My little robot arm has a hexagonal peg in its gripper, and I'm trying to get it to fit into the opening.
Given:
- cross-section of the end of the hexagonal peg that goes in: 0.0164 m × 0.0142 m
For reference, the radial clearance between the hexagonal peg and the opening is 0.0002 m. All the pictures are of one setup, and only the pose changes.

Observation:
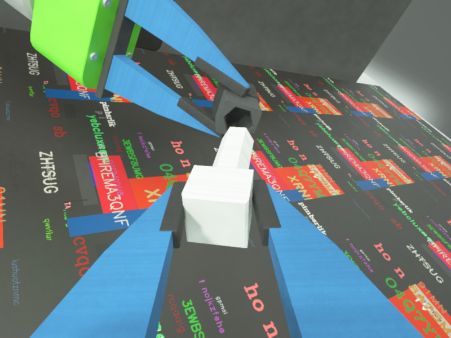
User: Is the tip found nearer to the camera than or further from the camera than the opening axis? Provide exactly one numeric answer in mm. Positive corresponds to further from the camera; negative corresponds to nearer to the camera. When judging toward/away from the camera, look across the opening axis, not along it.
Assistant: 4.5

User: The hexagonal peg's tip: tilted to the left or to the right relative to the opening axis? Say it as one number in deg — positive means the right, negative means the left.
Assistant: 11.5

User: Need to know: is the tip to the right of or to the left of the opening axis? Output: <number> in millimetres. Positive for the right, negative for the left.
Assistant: -1.8

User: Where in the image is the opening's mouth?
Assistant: (238, 121)

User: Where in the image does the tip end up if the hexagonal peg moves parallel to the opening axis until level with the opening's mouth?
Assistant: (236, 129)

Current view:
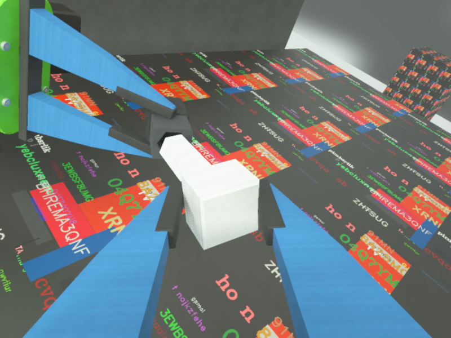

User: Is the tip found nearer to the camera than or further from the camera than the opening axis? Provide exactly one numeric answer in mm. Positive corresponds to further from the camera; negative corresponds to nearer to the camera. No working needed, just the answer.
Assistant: -5.5

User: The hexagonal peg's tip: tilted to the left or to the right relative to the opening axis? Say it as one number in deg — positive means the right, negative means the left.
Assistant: -12.0

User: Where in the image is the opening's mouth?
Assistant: (172, 144)

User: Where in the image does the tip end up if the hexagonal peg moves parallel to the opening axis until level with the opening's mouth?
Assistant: (171, 135)

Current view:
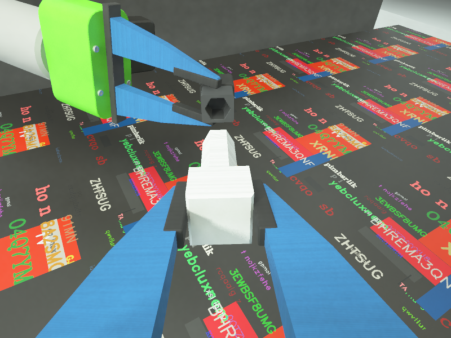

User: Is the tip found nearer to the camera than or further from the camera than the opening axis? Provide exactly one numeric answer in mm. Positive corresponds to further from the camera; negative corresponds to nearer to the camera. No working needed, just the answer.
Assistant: 0.0

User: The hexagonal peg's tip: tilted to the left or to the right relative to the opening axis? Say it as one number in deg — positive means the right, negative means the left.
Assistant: 0.0

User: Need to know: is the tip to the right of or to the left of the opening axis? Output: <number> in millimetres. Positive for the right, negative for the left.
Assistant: 0.0

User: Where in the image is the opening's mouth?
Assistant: (217, 109)

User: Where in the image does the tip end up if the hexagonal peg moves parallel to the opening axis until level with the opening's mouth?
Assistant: (217, 109)

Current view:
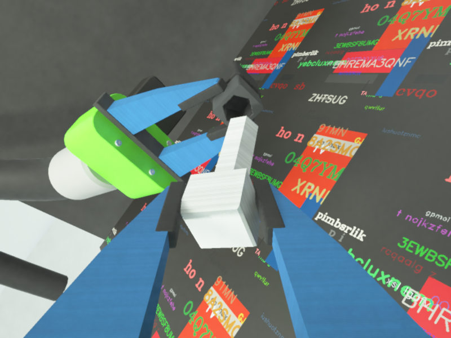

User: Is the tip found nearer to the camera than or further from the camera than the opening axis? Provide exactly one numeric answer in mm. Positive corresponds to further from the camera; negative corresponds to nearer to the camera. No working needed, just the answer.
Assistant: 4.5

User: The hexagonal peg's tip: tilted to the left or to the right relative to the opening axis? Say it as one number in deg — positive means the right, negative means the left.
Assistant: 14.1

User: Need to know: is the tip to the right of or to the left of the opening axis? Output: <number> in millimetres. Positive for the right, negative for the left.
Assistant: 0.7

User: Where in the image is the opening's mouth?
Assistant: (238, 110)

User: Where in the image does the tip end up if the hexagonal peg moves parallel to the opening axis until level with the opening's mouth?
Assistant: (240, 117)

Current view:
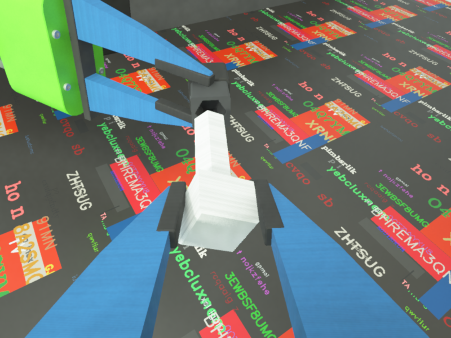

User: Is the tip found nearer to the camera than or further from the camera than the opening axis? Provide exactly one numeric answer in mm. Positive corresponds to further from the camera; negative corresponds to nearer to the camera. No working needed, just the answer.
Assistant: -3.2

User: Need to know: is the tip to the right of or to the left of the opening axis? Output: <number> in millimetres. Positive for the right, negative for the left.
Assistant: -0.9

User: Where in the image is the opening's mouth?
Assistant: (210, 112)

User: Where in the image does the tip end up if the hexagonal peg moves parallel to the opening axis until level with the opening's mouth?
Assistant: (208, 107)
